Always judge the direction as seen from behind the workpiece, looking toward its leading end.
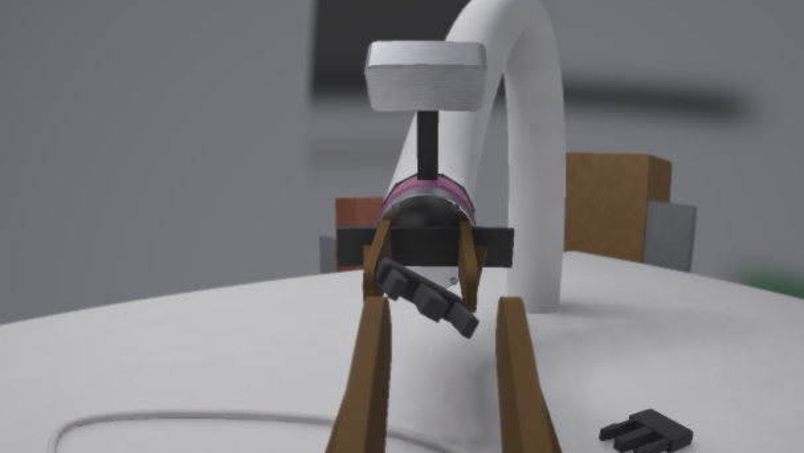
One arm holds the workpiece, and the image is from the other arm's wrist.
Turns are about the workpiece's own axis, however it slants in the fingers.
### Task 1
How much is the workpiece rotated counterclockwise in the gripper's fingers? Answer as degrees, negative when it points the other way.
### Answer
29
